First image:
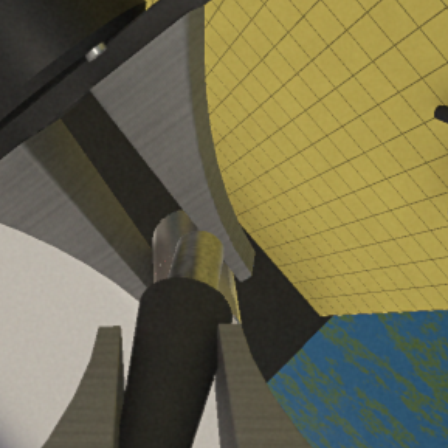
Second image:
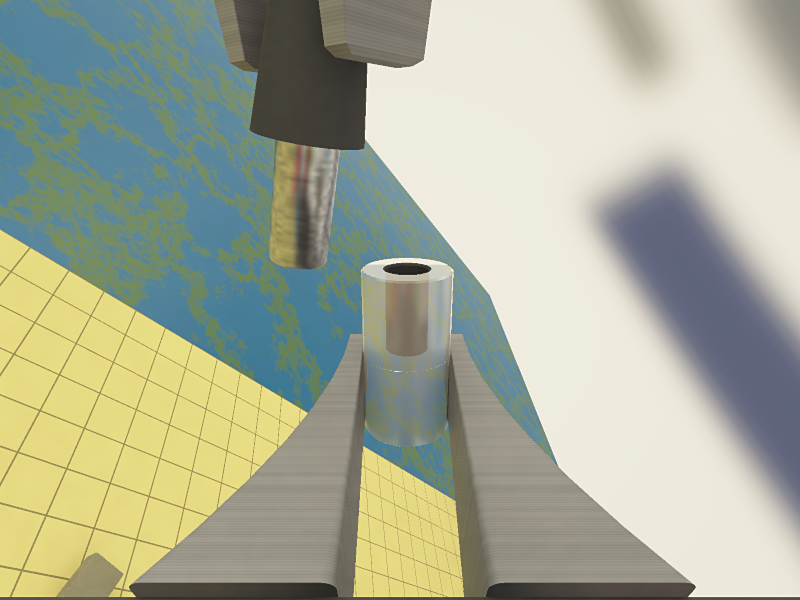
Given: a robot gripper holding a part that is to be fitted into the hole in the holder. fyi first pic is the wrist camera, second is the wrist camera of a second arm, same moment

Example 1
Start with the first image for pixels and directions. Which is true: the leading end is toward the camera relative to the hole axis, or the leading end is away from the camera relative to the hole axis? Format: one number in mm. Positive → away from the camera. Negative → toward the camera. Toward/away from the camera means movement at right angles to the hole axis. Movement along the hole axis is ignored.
-31

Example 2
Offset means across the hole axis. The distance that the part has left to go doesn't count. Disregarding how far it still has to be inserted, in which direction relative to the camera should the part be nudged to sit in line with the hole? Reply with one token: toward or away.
away

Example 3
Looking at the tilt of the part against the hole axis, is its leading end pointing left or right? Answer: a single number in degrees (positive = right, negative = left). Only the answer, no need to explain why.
11.6

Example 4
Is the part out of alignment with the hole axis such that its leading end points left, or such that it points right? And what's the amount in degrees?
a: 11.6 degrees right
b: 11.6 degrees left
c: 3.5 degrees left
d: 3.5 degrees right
a
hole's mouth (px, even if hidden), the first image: (198, 337)
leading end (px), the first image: (200, 249)
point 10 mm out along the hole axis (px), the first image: (200, 368)
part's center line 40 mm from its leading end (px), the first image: (162, 408)
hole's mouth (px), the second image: (407, 268)
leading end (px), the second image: (298, 258)
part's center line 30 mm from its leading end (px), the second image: (316, 52)
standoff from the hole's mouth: 8 mm
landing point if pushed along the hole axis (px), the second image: (301, 306)
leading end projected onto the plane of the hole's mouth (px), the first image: (198, 225)
